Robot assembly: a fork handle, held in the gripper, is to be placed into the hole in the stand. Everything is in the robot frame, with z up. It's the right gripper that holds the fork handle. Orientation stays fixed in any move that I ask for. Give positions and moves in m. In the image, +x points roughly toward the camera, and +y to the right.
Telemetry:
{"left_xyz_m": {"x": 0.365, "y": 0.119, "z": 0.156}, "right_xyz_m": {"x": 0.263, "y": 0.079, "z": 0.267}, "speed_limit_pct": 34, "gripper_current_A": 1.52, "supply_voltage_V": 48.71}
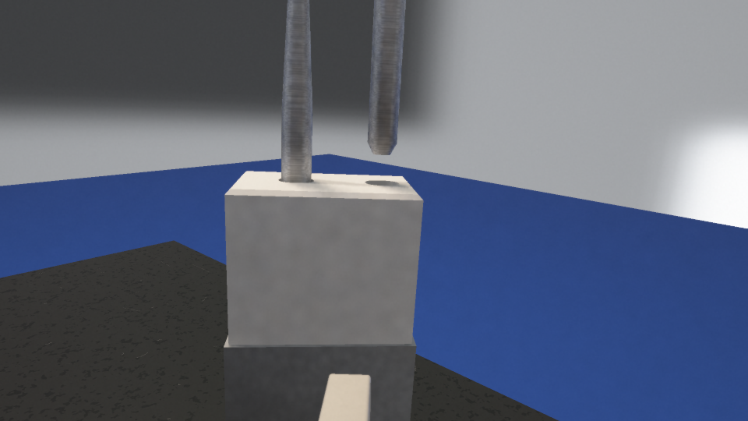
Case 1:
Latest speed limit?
34%
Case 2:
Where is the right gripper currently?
{"x": 0.263, "y": 0.079, "z": 0.267}
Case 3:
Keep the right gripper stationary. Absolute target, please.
{"x": 0.263, "y": 0.079, "z": 0.267}
